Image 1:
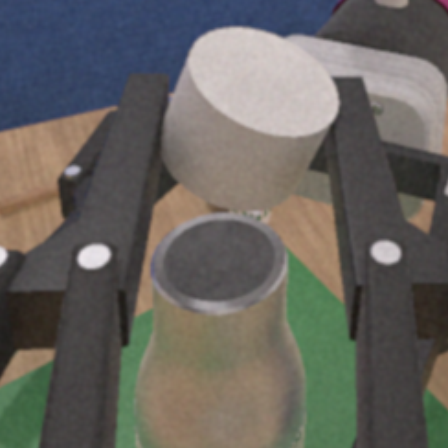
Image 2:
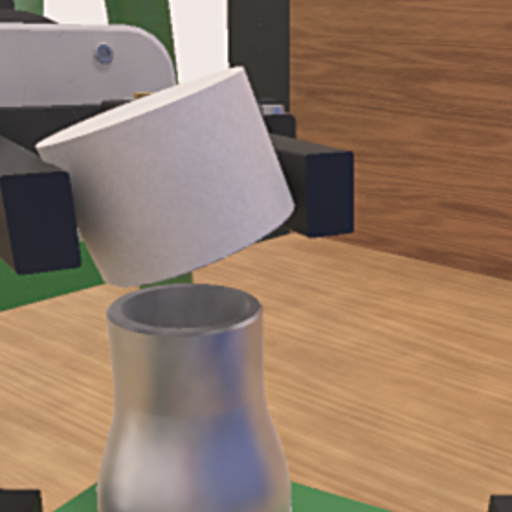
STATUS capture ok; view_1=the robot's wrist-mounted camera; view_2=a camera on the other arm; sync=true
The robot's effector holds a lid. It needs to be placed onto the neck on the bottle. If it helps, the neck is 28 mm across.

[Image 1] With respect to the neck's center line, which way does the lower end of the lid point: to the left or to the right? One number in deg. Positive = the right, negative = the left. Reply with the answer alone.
-19

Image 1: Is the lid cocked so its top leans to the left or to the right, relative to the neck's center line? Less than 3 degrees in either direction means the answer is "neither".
right

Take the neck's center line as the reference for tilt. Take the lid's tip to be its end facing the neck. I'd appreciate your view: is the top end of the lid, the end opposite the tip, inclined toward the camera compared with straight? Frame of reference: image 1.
Yes

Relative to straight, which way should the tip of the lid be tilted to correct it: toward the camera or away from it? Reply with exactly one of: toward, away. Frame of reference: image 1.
toward

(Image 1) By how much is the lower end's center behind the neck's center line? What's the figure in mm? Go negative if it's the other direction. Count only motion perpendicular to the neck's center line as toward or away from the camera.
14.2

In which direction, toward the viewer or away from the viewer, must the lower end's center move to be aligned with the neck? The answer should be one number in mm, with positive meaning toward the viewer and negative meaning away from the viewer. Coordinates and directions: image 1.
14.2
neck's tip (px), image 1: [219, 257]
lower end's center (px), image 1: [231, 152]
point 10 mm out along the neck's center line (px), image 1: [219, 219]
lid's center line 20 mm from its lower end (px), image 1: [263, 83]
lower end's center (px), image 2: [199, 240]
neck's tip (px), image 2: [186, 305]
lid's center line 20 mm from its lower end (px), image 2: [145, 115]
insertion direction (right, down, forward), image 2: [-0.04, 0.91, 0.42]
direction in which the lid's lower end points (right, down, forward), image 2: [0.31, 0.84, 0.45]
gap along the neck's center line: 15.7 mm
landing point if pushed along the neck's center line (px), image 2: [204, 333]
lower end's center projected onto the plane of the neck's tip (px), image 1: [231, 210]

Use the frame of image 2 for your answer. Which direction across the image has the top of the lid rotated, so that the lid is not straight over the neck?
Left

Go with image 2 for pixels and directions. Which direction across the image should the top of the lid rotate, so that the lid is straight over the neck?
Right
